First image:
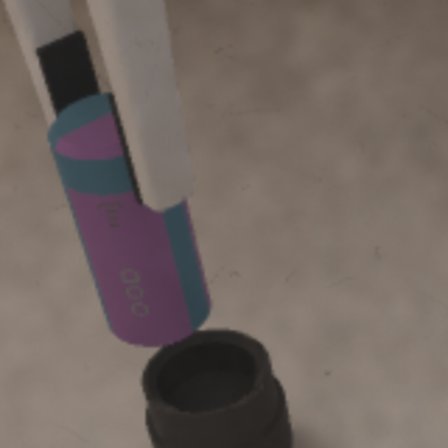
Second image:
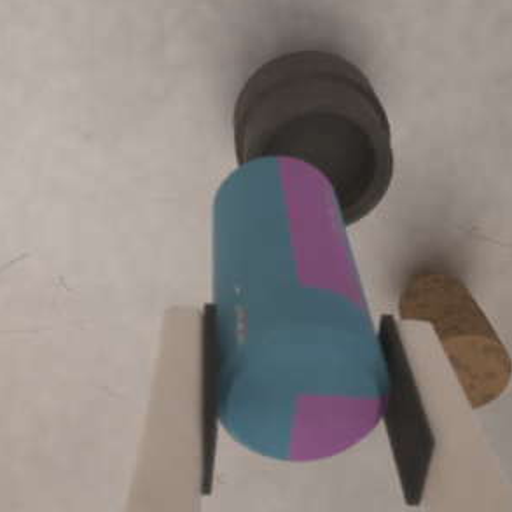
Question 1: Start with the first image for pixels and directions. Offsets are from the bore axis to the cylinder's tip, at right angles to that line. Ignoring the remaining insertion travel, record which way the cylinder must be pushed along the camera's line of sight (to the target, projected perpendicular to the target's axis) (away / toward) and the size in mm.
Toward, 9 mm
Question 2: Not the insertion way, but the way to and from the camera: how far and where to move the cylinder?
9 mm closer to the camera
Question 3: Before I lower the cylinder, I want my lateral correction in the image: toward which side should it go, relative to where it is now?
The right.
